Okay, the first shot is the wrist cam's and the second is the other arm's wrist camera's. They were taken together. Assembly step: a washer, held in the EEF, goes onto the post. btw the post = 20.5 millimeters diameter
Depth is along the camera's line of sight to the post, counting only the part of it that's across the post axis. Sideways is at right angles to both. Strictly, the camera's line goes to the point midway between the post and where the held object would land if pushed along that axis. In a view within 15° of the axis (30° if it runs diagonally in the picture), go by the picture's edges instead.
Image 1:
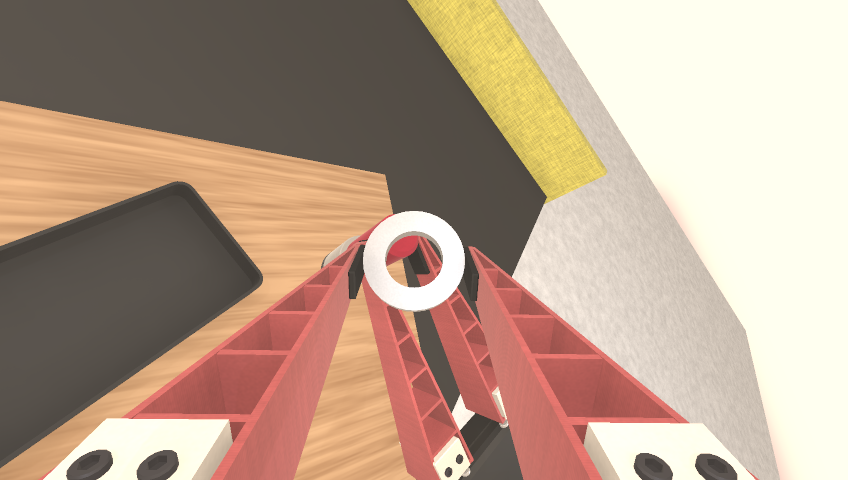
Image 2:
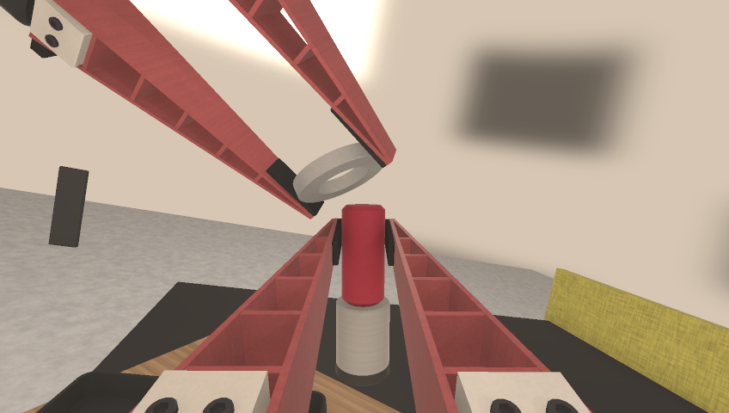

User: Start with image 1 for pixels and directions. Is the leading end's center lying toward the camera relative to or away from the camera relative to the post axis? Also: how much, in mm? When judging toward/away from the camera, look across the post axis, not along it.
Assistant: Toward, 8.2 mm
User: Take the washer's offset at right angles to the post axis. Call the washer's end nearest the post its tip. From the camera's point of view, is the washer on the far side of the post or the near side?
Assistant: The near side
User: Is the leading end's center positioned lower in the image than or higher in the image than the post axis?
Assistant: Lower
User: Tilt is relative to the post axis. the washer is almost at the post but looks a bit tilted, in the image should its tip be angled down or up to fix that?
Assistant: its tip should be angled up.
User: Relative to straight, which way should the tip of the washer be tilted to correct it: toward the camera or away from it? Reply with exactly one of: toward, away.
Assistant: toward
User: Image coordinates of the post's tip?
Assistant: (401, 233)
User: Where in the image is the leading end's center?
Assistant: (414, 262)
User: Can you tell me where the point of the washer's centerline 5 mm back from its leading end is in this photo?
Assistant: (414, 259)
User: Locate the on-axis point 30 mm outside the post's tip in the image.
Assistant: (437, 211)
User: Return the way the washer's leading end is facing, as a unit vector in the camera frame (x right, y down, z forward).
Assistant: [-0.03, 0.28, 0.96]
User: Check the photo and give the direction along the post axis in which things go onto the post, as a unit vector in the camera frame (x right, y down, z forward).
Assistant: [-0.52, 0.27, 0.81]
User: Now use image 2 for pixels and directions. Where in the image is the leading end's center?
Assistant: (343, 181)
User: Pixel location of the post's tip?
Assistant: (363, 205)
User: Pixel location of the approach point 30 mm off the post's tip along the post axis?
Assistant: (363, 140)
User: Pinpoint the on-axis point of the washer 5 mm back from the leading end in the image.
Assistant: (338, 170)
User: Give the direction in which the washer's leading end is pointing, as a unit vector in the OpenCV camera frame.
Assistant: [0.42, 0.89, -0.19]
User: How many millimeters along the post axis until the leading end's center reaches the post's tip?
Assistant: 11.0 mm
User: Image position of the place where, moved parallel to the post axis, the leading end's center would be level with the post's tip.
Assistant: (343, 206)
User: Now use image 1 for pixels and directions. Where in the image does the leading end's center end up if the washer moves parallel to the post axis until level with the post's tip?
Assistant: (401, 267)
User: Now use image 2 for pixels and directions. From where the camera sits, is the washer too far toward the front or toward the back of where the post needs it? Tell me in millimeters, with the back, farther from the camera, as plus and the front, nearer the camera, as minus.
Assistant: -12.8 mm
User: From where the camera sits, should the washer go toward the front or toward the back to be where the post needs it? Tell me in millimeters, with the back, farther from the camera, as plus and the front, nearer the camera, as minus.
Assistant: +12.8 mm
